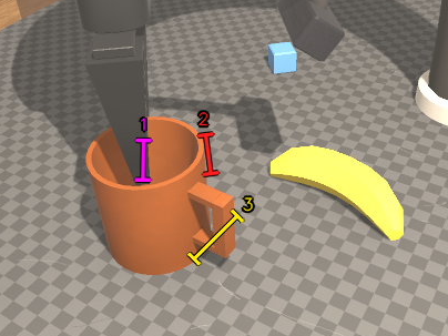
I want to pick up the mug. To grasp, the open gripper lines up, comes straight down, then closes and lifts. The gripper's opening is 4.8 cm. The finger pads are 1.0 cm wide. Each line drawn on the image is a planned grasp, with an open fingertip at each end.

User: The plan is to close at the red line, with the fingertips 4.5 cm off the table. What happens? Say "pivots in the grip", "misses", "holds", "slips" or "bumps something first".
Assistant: bumps something first
